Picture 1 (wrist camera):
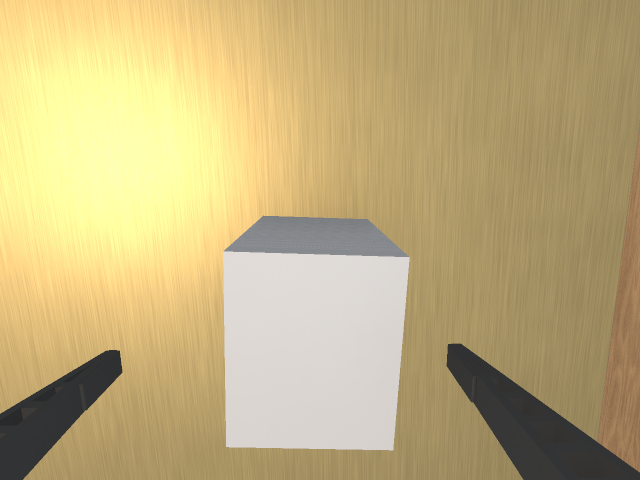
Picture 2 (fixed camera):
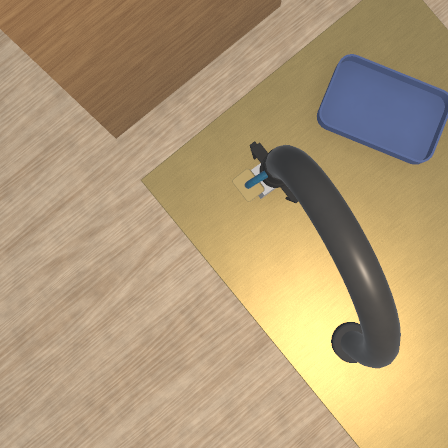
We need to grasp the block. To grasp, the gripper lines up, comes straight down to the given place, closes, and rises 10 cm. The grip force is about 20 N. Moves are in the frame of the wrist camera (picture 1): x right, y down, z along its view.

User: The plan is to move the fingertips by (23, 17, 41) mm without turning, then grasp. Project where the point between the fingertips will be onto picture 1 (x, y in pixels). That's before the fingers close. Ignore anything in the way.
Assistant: (348, 366)

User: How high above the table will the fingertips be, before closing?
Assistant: 64 mm

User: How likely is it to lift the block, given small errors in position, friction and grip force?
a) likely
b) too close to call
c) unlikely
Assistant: a

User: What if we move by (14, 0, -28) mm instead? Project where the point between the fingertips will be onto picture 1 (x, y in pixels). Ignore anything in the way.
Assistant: (331, 396)

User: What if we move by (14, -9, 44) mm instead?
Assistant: (327, 304)
